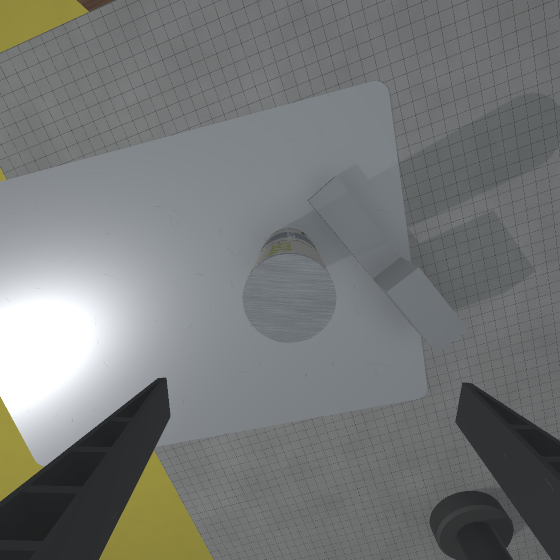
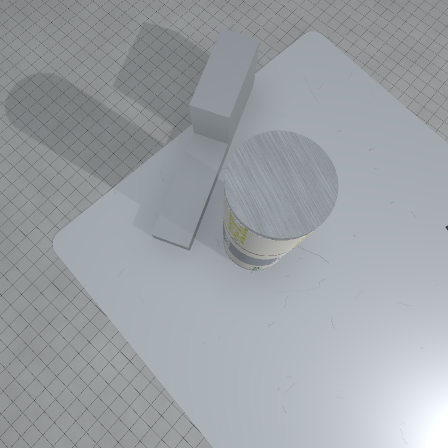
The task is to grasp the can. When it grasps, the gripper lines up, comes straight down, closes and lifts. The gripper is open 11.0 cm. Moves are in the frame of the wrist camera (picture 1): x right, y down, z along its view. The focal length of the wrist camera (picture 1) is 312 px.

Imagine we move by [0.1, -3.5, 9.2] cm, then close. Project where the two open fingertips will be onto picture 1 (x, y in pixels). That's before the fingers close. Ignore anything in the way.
[218, 294] and [381, 296]

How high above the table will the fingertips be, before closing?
10.1 cm

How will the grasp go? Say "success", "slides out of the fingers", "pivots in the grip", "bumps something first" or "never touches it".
success

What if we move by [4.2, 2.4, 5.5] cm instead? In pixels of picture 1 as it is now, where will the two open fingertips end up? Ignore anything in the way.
[278, 402] and [477, 406]

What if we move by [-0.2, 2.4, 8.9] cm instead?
[212, 383] and [378, 386]

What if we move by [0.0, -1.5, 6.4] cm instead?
[207, 330] and [395, 332]

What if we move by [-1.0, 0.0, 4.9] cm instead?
[183, 363] and [387, 366]
